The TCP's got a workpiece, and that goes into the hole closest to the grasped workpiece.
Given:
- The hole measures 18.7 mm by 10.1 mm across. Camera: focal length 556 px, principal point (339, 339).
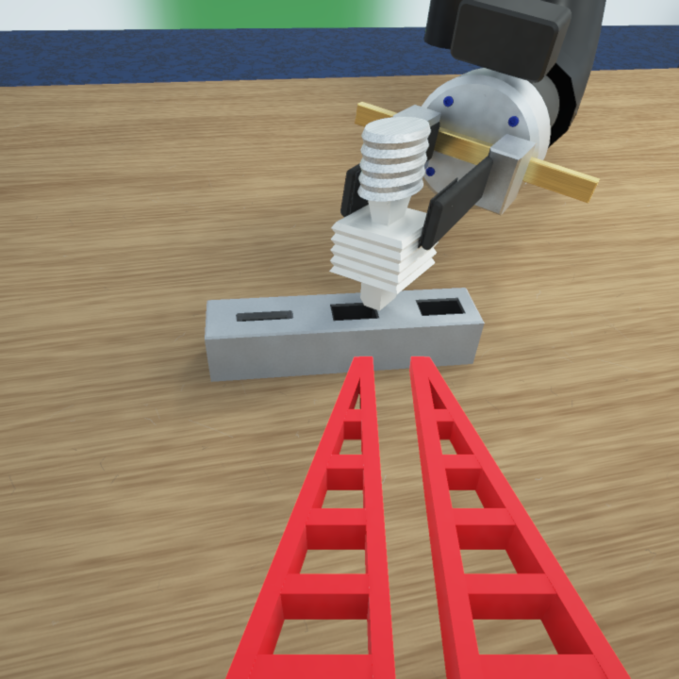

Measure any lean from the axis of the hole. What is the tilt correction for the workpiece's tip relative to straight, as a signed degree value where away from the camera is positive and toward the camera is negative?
+8°
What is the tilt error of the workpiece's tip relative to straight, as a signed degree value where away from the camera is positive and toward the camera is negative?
-8°
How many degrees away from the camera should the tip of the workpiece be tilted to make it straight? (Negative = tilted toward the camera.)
8°
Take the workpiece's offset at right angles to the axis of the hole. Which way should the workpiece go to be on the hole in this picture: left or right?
left
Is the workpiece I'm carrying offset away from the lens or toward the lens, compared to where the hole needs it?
It's offset away from the lens.
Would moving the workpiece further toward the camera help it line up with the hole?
Yes
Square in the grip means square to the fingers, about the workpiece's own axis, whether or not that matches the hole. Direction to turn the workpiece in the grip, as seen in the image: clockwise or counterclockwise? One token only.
counterclockwise
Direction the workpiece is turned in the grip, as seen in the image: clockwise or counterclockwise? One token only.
clockwise
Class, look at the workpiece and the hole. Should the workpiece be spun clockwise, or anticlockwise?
clockwise
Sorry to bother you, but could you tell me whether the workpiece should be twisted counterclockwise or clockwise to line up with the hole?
Clockwise
